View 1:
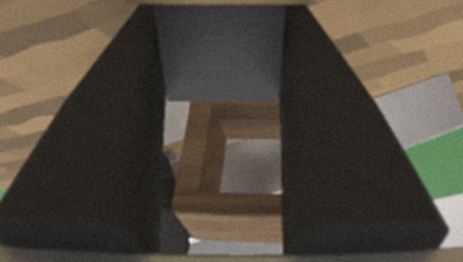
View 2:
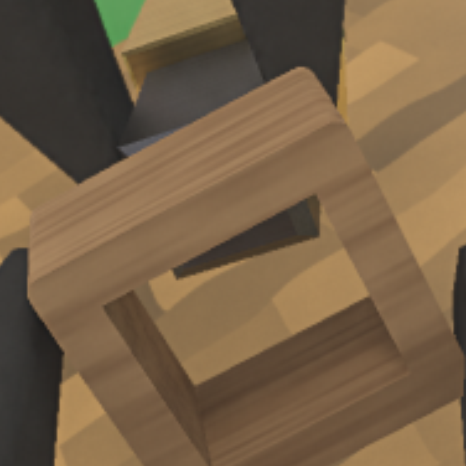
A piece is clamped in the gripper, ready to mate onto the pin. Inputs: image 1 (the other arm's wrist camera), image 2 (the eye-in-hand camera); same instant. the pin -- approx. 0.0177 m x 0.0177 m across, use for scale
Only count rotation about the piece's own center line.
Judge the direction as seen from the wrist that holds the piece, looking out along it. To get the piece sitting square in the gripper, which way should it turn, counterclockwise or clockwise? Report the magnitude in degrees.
Clockwise, 26°
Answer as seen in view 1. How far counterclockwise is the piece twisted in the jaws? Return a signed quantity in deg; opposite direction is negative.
-26
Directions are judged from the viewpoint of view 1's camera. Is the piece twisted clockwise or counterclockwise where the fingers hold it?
Clockwise
